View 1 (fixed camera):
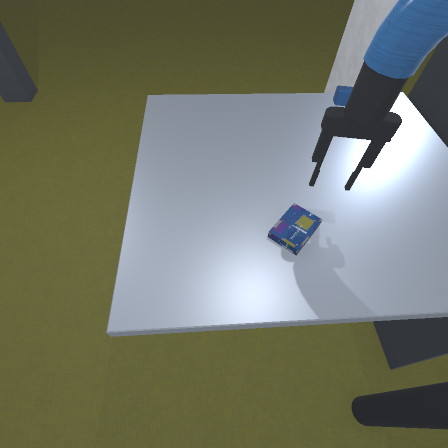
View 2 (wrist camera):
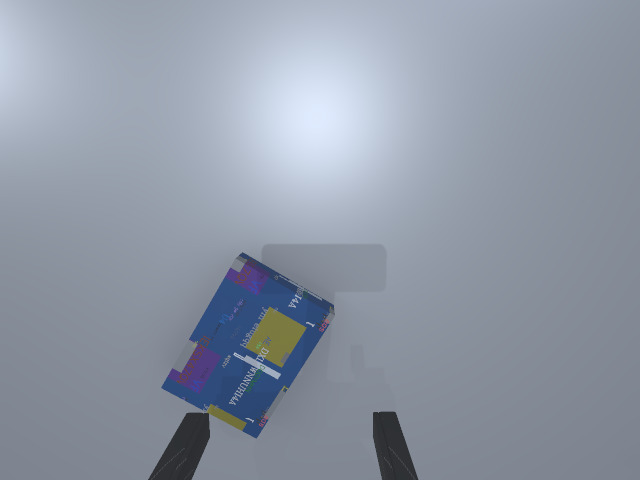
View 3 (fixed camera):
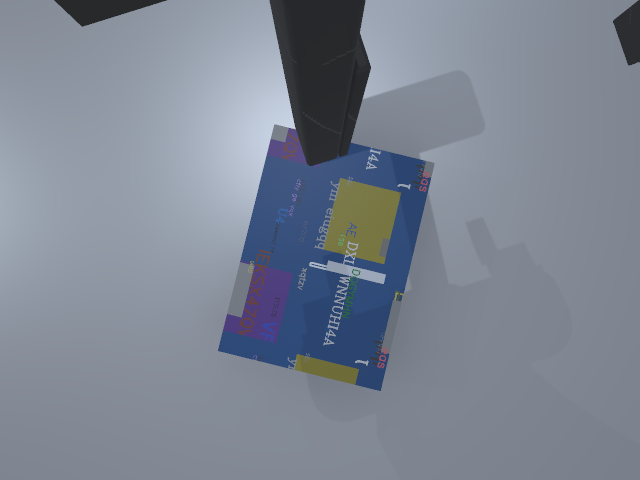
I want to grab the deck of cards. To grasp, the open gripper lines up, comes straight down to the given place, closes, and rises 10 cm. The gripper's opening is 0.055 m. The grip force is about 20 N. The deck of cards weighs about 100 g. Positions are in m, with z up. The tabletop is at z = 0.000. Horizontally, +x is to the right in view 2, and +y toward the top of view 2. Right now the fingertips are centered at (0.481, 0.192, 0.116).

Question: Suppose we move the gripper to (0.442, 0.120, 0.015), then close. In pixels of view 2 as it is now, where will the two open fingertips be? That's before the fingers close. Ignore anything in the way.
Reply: (202, 420) and (287, 419)

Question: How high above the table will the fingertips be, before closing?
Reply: 0.015 m

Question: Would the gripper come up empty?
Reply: Yes

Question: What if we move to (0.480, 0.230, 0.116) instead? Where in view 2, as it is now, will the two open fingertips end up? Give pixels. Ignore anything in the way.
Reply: (199, 316) and (370, 315)

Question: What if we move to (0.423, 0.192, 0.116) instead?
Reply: (36, 424) and (199, 423)

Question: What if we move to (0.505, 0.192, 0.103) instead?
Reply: (283, 400) and (430, 399)

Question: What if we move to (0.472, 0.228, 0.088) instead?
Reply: (203, 294) and (340, 293)

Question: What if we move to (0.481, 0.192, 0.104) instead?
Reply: (219, 402) and (368, 401)

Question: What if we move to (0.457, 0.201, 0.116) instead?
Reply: (136, 399) and (301, 398)
